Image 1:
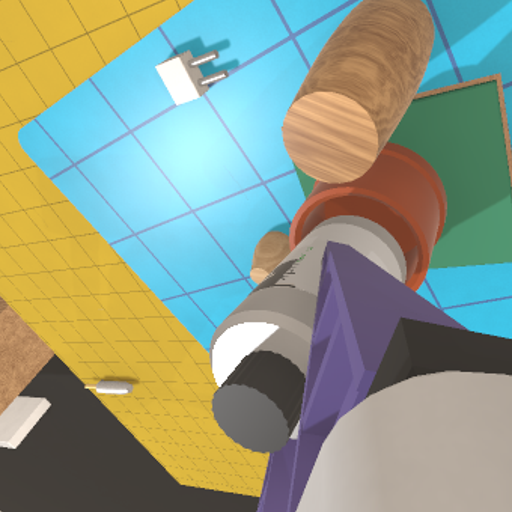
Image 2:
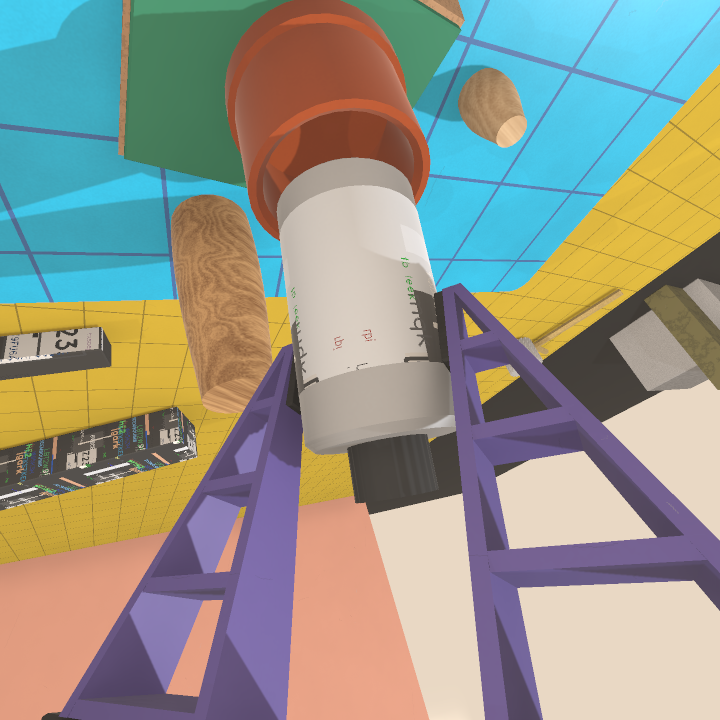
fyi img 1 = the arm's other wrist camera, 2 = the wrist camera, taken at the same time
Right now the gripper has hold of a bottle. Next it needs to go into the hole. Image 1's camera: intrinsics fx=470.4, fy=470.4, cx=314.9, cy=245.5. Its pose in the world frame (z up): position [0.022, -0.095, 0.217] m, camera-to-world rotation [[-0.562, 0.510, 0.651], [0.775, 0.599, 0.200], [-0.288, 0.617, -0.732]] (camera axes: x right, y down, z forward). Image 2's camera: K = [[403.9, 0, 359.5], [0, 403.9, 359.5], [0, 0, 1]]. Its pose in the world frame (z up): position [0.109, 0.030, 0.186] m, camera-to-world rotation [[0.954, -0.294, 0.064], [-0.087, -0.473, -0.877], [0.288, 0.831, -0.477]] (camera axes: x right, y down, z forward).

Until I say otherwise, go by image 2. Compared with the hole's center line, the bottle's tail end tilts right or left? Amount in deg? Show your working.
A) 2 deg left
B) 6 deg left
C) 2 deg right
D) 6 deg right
Leading end at (344, 204)
50 mm back along its center line: (375, 376)
If it were straight, that would be at (392, 365)
The difference has a component of 20.3 px left
At about 4.25 px/mm, that's 20.3 / 4.25 = 4.8 mm
Its tail end leans asin(4.8 / 50) = 6° that way, so its leading end points right
Answer: B
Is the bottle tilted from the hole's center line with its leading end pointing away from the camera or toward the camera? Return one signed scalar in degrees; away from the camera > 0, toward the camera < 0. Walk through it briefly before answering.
If it were straight, the bottle would be seen about 46° from end-on
It's seen about 52° from end-on
Its tail end leans 52 - 46 = 6° away from the camera, so its leading end points toward the camera
Answer: -6
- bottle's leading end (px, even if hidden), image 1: (354, 263)
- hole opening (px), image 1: (356, 252)
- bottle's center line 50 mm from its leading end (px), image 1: (299, 344)
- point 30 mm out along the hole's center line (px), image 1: (331, 303)
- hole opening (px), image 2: (342, 190)
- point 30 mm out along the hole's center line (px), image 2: (367, 275)
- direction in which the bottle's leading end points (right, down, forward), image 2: [-0.16, -0.94, 0.29]
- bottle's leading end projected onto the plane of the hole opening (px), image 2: (339, 188)
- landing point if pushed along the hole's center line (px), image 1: (359, 253)
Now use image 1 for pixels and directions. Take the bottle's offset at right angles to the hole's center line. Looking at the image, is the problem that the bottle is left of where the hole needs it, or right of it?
It's right of it.
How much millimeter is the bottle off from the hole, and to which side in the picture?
1.2 mm to the right
